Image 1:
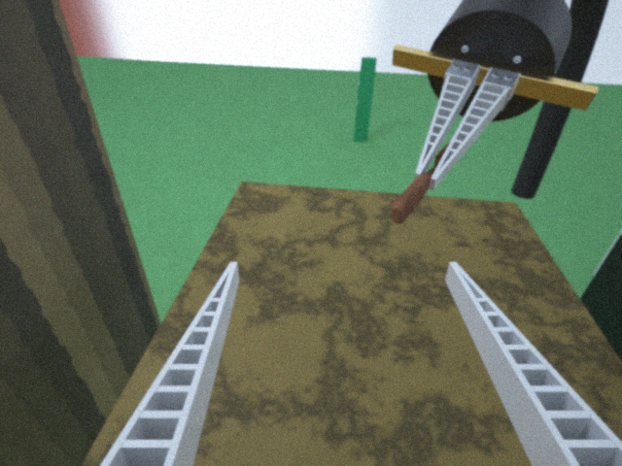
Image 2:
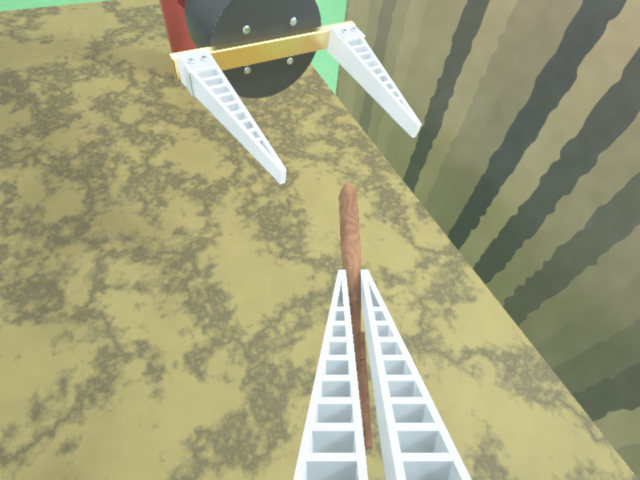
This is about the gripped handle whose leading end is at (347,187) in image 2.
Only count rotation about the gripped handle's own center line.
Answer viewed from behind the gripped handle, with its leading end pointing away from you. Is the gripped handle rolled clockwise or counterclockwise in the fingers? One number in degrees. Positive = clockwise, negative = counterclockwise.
10
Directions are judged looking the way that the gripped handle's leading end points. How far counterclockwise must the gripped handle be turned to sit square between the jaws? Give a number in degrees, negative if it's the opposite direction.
10
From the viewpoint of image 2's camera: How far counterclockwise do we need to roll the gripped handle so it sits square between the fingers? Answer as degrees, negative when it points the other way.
10
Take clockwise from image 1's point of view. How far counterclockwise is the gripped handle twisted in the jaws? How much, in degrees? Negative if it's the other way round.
10
